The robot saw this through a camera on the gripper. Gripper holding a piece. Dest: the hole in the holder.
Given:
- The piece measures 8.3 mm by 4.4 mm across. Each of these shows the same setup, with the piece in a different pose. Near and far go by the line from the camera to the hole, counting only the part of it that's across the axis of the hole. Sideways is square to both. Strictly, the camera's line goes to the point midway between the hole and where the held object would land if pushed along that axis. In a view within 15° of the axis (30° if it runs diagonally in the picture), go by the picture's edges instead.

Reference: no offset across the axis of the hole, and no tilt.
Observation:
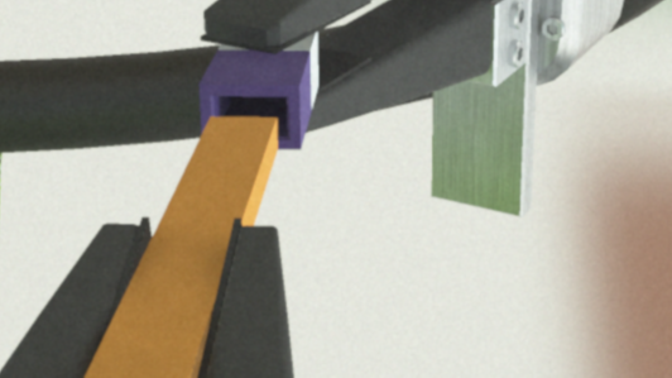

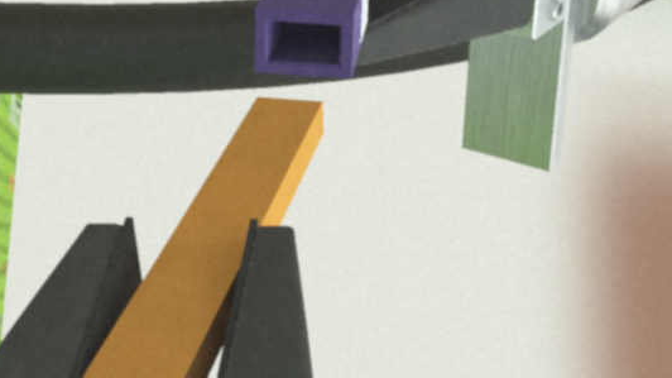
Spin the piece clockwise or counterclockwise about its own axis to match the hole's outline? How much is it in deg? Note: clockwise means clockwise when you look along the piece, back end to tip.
clockwise, 2.7°

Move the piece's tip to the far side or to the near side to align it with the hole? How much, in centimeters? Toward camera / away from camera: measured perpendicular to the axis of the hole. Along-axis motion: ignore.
near side, 0.51 cm

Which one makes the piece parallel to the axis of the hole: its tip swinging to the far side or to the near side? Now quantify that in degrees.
far side, 6.0°
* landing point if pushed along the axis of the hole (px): (303, 81)

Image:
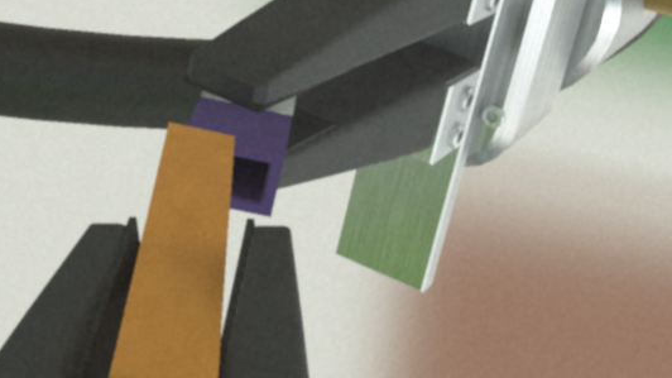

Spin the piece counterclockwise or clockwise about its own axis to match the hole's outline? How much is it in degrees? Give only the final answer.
counterclockwise, 1.9°

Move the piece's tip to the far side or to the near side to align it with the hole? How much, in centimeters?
far side, 0.34 cm

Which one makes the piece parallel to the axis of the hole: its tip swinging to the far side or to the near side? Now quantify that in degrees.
near side, 3.6°
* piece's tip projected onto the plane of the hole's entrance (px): (199, 140)

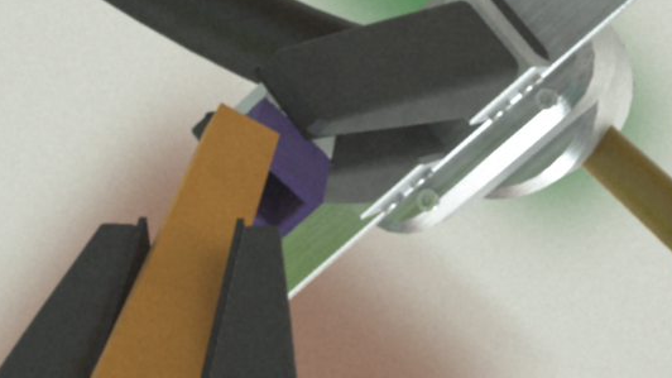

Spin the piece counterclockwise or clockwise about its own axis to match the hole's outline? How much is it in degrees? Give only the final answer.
clockwise, 15.3°

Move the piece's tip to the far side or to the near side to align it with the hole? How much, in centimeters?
far side, 0.73 cm

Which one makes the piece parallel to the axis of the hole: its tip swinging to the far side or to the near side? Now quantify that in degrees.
0.0°
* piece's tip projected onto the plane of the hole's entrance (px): (242, 130)
